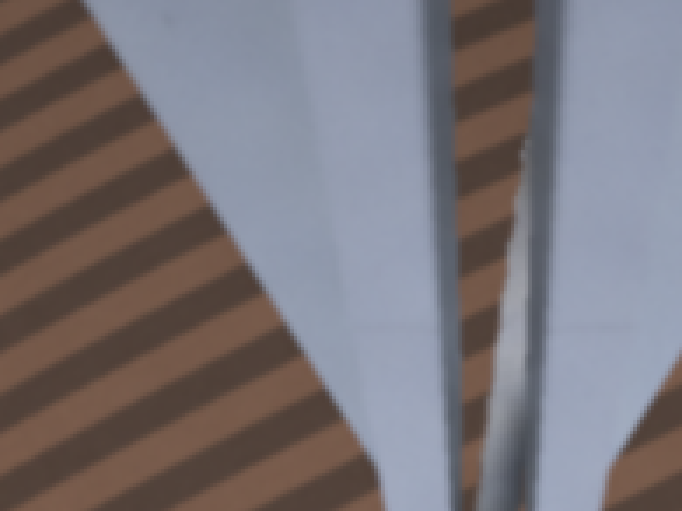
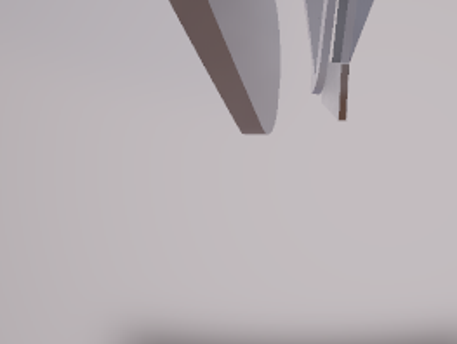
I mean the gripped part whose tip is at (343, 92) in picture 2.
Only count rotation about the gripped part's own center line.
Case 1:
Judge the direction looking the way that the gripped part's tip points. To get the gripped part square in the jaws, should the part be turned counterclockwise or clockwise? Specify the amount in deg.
Counterclockwise, 7.3 degrees
